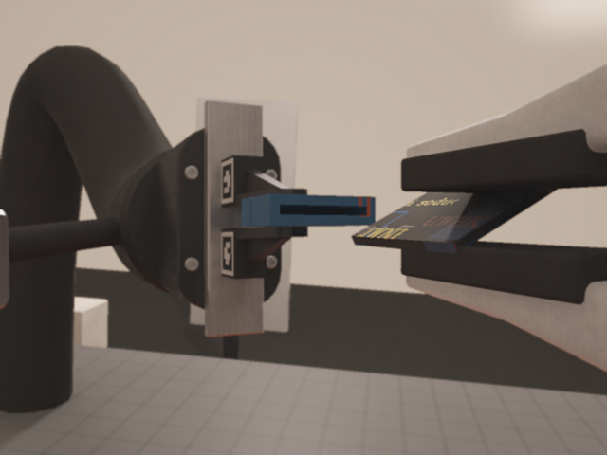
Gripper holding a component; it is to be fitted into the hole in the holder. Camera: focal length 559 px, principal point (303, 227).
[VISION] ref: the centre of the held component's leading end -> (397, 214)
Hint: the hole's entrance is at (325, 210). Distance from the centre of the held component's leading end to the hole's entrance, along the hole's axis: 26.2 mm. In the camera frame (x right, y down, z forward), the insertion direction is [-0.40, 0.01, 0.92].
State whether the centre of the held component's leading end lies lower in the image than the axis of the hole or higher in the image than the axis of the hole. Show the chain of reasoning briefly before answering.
Leading end at (397, 214), hole at (325, 210)
Gap along the axis ≈ 26.2 mm
Pushed straight in, it lands at (339, 218)
Its miss has a component of 9.1 px down in the image
Scale that way ≈ 3.95 px/mm
Offset = 9.1 / 3.95 = 2.3 mm
Answer: lower
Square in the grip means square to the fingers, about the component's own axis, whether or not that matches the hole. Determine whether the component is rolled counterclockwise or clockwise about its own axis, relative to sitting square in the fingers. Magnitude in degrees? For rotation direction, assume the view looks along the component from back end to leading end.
26° counterclockwise
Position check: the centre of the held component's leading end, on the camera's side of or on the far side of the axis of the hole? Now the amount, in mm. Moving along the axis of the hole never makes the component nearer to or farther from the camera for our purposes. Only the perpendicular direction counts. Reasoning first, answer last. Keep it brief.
Leading end at (397, 214), hole at (325, 210)
Gap along the axis ≈ 26.2 mm
Pushed straight in, it lands at (339, 218)
Its miss has a component of 14.3 px away from the camera
Scale that way ≈ 3.53 px/mm
Offset = 14.3 / 3.53 = 4.1 mm
Answer: 4.1 mm to the far side
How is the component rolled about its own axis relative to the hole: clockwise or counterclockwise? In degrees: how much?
27° counterclockwise
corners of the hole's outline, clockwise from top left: (279, 204), (367, 206), (367, 215), (279, 214)
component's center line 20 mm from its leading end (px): (459, 214)
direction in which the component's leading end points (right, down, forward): [-0.41, -0.02, 0.91]
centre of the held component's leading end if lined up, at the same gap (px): (379, 205)
